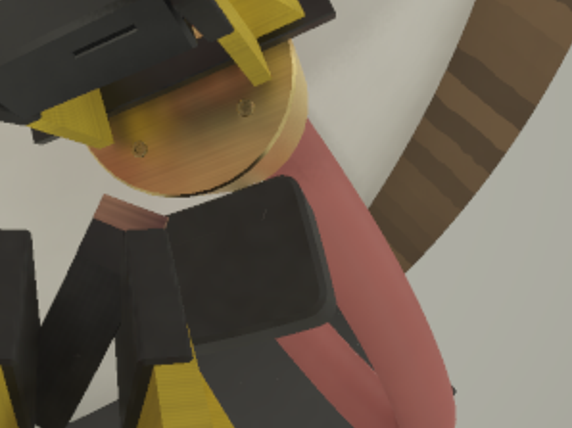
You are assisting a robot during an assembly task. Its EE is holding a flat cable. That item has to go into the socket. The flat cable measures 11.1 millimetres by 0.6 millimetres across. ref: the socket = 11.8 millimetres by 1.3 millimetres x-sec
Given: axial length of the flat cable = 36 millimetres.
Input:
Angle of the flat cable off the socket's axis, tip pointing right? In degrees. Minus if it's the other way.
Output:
+33

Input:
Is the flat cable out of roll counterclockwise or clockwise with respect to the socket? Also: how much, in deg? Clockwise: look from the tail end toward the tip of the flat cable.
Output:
clockwise, 2°

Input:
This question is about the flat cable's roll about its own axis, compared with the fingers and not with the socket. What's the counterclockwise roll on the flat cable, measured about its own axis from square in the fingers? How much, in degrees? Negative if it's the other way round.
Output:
+32

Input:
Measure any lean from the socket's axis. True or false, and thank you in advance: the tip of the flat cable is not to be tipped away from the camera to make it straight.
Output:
False

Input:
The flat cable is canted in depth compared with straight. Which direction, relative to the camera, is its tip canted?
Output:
Toward the camera

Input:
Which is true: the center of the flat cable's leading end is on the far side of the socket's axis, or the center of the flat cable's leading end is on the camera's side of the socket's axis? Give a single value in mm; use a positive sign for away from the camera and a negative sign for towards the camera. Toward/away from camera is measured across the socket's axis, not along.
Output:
+4.2
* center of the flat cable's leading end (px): (135, 205)
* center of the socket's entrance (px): (103, 41)
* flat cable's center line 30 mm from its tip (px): (47, 387)
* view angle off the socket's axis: 49°
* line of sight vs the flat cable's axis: 84°
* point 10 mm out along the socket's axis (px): (111, 89)
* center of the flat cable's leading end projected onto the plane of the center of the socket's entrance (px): (110, 56)
